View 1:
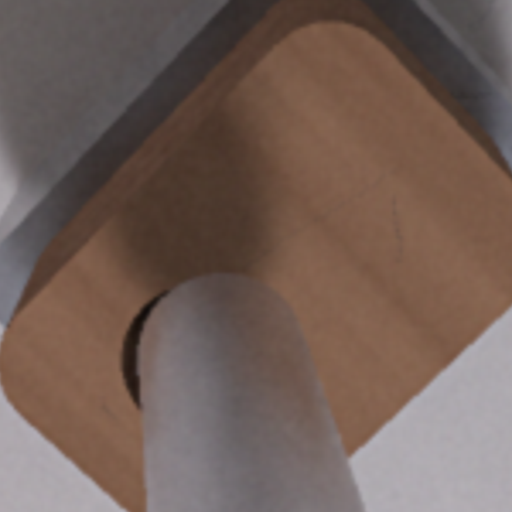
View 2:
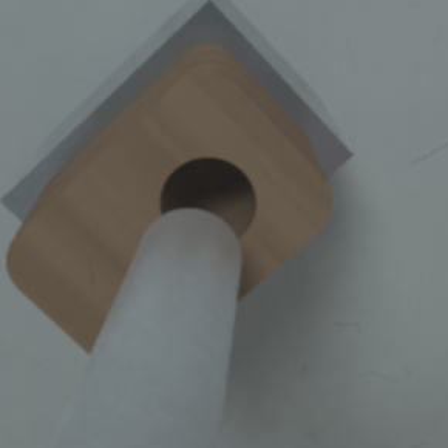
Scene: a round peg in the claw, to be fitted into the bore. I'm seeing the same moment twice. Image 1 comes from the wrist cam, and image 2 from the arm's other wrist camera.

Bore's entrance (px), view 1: (200, 362)
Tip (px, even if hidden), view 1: (221, 352)
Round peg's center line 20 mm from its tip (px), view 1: (233, 409)
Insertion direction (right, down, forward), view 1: [0.01, -0.42, 0.91]
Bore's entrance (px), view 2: (208, 204)
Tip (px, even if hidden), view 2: (191, 254)
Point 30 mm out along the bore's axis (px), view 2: (207, 263)
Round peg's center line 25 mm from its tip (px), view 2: (174, 313)
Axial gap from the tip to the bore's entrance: 14 mm
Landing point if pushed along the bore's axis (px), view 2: (192, 228)
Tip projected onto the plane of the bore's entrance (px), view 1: (224, 319)

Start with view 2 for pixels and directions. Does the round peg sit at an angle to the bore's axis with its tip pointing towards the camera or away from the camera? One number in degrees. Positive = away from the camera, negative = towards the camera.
0

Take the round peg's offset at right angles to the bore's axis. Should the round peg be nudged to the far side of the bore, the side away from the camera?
No

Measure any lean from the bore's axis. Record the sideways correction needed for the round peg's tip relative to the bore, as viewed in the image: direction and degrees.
Left, 4°

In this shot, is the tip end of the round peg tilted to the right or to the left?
It's tilted to the right.

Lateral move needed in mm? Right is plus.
3 mm

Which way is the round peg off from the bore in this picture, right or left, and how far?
Left, 3 mm

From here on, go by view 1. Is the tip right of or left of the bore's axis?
Right
